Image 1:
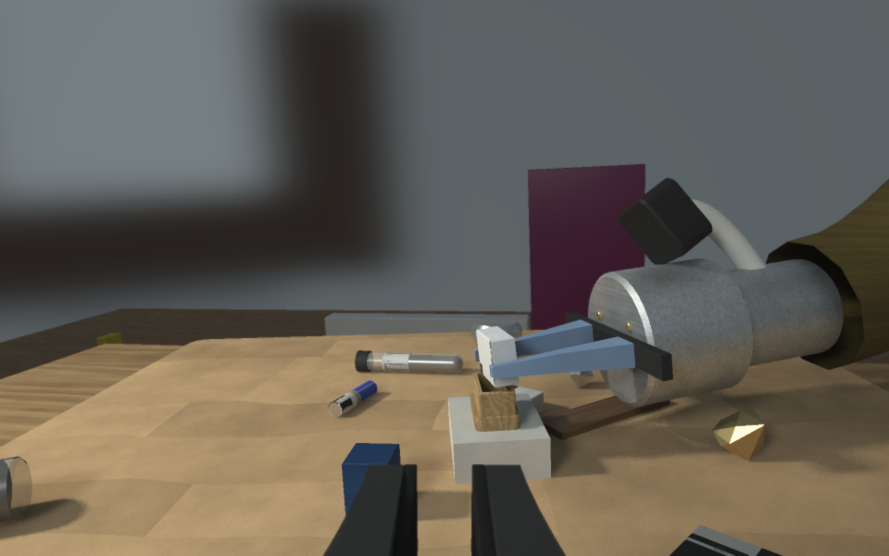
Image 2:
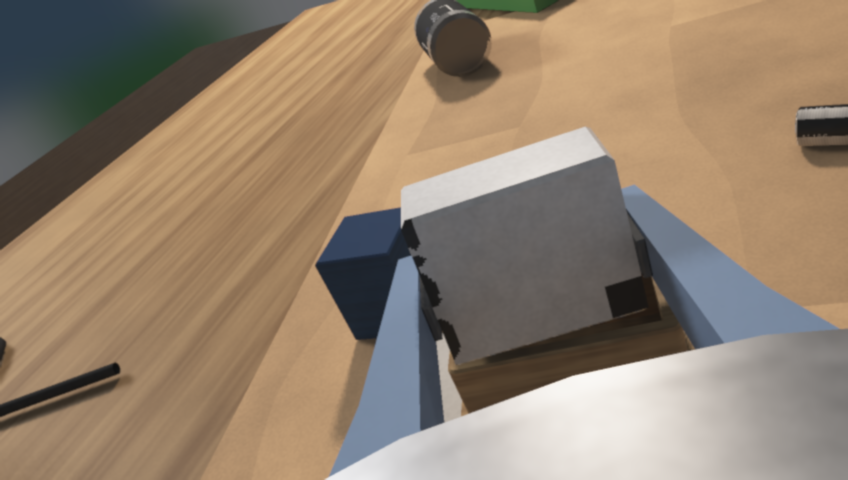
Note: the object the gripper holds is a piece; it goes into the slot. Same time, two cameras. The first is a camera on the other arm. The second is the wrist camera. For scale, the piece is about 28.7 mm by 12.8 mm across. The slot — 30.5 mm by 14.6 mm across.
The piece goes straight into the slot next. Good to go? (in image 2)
No. Tilt the piece's rear end 4° toward the camera, pivoting on its leading end. Twist it 9° clockwise, as seen from its rear end. Shift the piece 2 mm right and 3 mm away from the camera. Then push it straight in.
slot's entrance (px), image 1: (493, 381)
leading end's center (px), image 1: (499, 378)
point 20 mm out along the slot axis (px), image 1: (491, 345)
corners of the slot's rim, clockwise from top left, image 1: (476, 373), (502, 371), (510, 390), (482, 392)
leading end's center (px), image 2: (543, 316)
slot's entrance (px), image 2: (555, 309)
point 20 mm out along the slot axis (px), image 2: (520, 205)
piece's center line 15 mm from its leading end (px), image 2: (517, 233)
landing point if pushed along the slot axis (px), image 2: (547, 325)
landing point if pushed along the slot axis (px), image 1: (499, 382)
